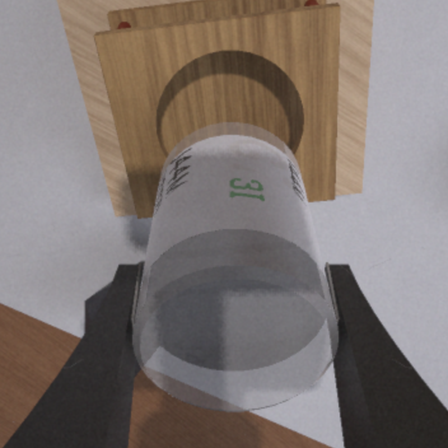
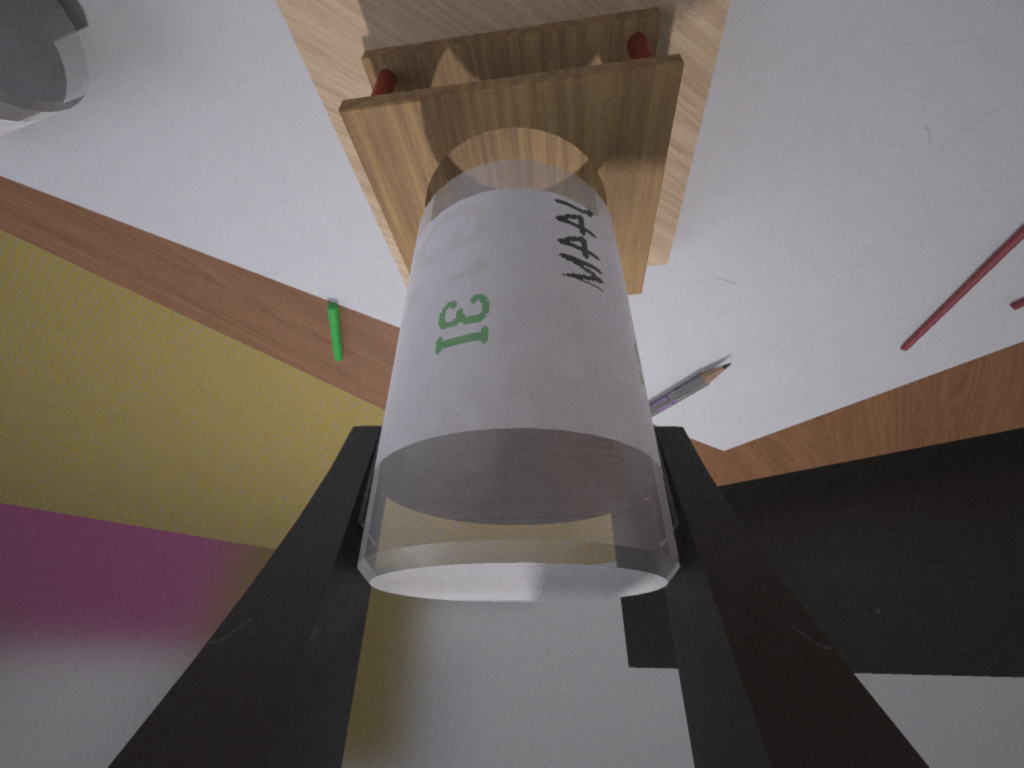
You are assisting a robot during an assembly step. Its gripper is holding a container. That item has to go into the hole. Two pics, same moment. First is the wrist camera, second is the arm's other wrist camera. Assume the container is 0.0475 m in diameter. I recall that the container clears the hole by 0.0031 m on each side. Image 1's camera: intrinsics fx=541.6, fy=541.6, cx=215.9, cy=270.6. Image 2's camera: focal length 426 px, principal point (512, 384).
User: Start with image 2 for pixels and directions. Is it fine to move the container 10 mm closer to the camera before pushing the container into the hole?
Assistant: No. That move goes the wrong way. Shift the container 10 mm farther from the camera. Then slide it straight in.
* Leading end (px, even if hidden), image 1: (230, 186)
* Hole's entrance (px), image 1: (229, 126)
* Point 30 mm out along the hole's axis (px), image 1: (231, 165)
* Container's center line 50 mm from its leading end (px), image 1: (233, 280)
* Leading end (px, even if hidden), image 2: (516, 249)
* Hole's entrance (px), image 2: (515, 221)
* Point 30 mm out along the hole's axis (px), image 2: (515, 294)
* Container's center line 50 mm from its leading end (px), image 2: (517, 432)
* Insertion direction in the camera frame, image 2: [0.01, -0.84, 0.54]
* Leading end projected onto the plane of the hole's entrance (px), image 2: (516, 188)
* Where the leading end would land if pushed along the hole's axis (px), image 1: (229, 153)

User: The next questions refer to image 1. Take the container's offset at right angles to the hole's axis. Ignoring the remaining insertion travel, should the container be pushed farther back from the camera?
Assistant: No.

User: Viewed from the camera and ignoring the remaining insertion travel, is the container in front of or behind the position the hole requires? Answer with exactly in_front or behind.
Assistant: behind
